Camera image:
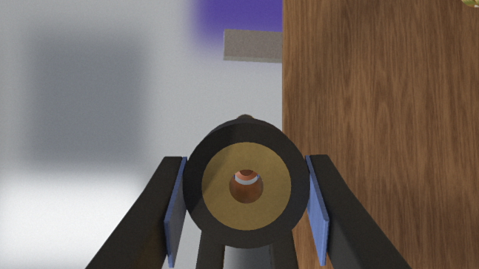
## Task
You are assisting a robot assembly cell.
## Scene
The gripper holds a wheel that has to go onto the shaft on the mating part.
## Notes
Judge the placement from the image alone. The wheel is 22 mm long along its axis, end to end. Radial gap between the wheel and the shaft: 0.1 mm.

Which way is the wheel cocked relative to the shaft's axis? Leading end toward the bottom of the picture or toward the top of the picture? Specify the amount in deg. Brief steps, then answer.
Leading end at (246, 170)
20 mm back along its center line: (246, 185)
If it were straight, that would be at (246, 186)
The difference has a component of 1.7 px toward the top of the picture
At about 3.7 px/mm, that's 1.7 / 3.7 = 0.5 mm
Its back end leans asin(0.5 / 20) = 1° that way, so its leading end points toward the bottom of the picture
=> 1 degree down
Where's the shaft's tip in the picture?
(246, 168)
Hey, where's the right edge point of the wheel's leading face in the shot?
(299, 170)
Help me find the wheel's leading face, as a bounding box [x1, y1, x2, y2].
[193, 118, 298, 222]
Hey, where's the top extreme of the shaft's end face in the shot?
(246, 161)
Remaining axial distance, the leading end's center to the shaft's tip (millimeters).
Hard to tell when looking along the axis: roughly 0 to 9 mm. A look from the side would settle it.
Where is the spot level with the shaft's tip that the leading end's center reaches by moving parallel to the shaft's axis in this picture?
(246, 168)
